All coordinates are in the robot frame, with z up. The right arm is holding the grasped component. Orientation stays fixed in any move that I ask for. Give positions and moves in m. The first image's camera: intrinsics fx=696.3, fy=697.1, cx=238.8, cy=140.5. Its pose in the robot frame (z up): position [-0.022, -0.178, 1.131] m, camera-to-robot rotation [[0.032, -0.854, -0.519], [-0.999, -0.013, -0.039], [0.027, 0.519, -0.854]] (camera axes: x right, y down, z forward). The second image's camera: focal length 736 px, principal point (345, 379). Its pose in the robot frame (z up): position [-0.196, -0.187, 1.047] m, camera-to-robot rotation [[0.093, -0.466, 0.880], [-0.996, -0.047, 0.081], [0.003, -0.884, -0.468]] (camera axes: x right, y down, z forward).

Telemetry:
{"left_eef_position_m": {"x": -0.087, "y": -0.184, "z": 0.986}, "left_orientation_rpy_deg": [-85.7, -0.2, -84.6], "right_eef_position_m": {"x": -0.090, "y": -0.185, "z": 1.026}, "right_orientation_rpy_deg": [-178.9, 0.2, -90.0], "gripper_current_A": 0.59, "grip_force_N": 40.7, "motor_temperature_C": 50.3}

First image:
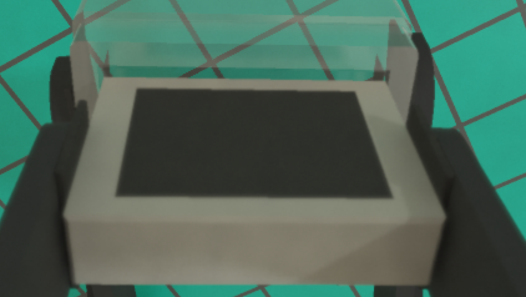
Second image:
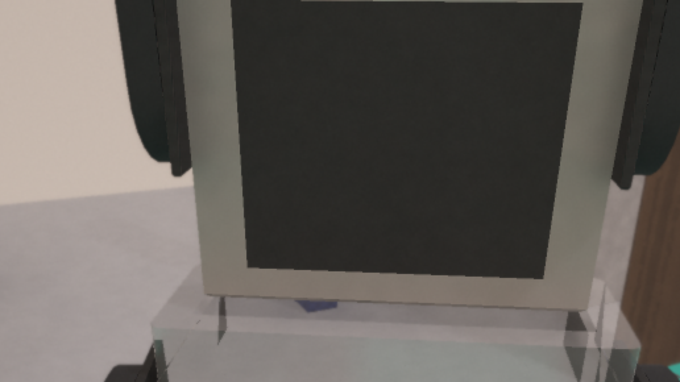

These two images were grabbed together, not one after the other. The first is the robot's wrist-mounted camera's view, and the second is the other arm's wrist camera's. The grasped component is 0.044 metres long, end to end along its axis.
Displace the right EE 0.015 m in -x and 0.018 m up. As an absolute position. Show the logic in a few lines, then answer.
Now at {"x": -0.090, "y": -0.185, "z": 1.026}
Move by {"x": -0.015, "y": 0.000, "z": 0.018}
x: -0.090 - 0.015 = -0.105
y: -0.185 + 0.000 = -0.185
z: 1.026 + 0.018 = 1.044
=> {"x": -0.105, "y": -0.185, "z": 1.044}

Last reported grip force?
40.7 N

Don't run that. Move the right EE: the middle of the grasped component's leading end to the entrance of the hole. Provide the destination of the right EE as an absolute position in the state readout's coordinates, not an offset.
{"x": -0.090, "y": -0.185, "z": 1.024}
